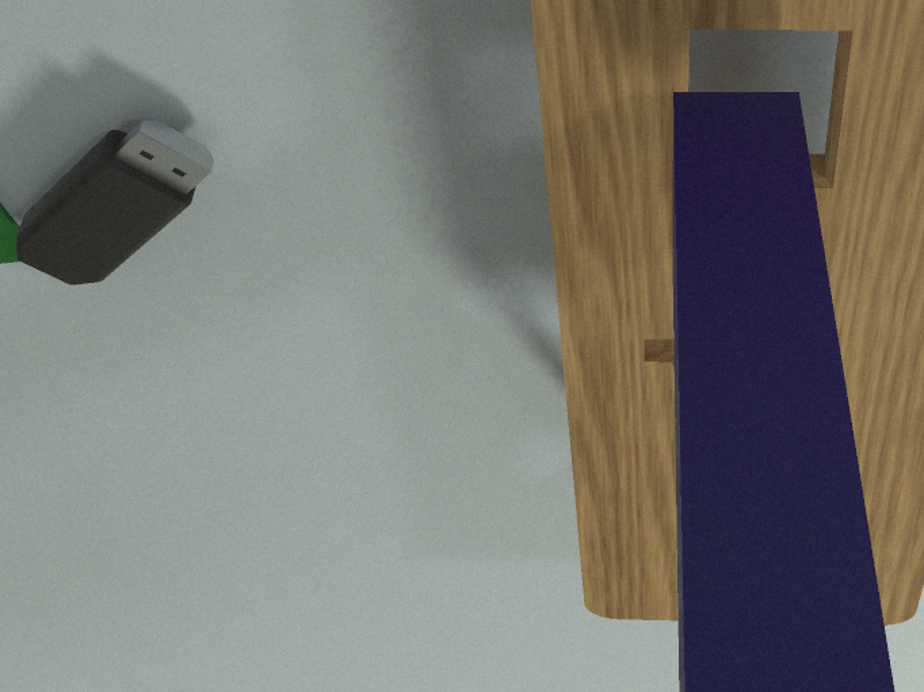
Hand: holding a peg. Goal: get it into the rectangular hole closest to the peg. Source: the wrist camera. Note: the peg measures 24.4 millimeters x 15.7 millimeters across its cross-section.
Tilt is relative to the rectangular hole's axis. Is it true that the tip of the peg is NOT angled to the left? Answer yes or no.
no

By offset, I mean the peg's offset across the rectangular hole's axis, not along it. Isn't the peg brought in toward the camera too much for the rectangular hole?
No

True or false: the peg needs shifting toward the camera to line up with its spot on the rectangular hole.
True

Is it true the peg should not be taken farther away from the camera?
Yes

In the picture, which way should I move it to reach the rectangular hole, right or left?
right

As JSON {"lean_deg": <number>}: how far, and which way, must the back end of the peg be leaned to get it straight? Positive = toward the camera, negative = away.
{"lean_deg": -17}

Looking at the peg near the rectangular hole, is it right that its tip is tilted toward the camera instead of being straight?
No

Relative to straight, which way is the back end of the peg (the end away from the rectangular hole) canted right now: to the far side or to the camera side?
Camera side
